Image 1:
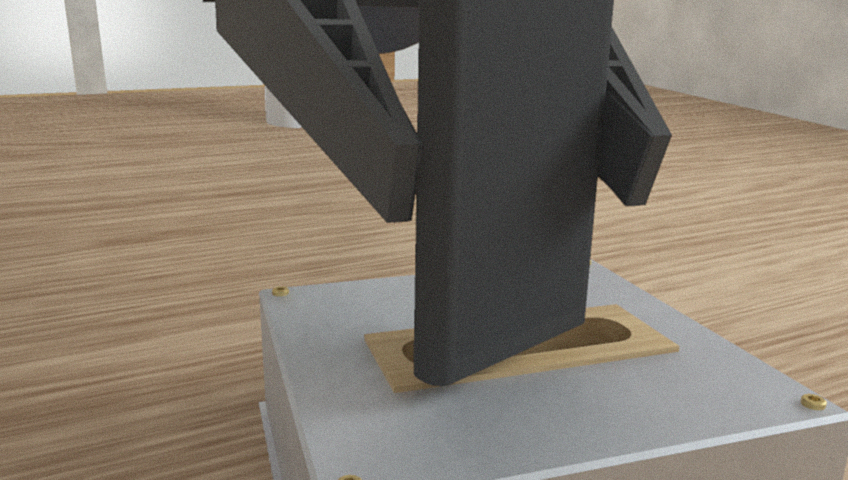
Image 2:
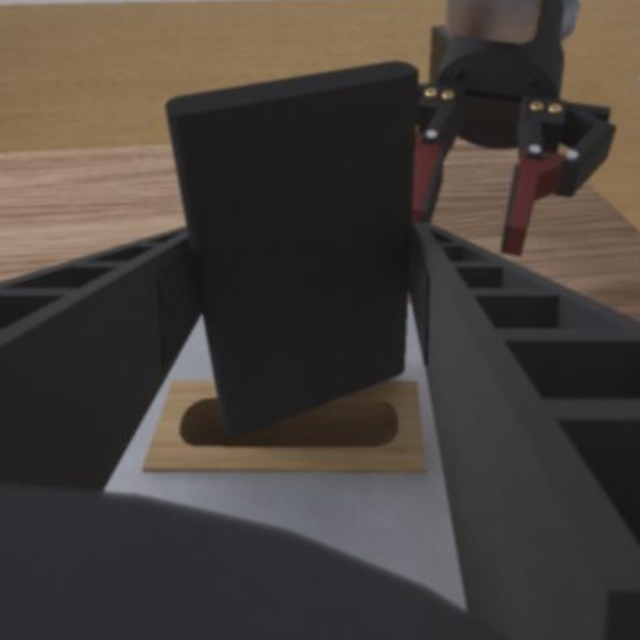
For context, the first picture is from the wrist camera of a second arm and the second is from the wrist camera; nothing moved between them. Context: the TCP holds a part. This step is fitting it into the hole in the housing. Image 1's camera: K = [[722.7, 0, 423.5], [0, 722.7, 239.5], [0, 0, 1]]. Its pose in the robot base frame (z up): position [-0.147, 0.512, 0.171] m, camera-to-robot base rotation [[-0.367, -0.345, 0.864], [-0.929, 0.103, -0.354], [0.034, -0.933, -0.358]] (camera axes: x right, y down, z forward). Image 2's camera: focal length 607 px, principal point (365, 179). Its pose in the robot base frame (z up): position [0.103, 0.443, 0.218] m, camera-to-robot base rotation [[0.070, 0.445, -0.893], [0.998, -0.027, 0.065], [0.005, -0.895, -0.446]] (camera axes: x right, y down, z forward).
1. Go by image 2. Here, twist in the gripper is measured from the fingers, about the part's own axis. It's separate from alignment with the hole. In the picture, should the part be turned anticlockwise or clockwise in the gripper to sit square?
clockwise

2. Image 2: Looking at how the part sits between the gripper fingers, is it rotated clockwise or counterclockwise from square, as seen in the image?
Counterclockwise

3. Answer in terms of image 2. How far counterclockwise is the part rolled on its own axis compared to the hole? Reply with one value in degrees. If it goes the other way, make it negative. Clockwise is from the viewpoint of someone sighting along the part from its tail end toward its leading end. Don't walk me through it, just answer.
26

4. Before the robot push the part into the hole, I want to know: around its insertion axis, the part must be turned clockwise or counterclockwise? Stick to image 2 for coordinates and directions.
Clockwise

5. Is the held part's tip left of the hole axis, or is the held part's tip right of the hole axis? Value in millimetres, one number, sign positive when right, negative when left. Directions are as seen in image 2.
8

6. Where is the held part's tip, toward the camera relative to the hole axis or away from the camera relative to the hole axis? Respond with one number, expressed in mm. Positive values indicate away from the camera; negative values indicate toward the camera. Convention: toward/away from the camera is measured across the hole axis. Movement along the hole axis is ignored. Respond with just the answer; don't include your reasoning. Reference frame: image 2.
6

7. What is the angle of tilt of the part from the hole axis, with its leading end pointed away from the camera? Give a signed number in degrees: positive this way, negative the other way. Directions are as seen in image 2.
0

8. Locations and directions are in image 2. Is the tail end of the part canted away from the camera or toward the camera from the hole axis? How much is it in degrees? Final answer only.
0°
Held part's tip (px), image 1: (506, 345)
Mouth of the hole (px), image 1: (519, 340)
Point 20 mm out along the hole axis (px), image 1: (524, 260)
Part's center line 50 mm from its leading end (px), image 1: (518, 123)
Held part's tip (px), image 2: (317, 391)
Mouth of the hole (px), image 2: (289, 421)
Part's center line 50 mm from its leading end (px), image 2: (309, 243)
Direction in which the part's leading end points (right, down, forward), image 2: [0.00, 0.86, 0.51]
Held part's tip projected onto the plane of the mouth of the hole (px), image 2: (318, 398)
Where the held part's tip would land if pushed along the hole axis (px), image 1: (505, 356)
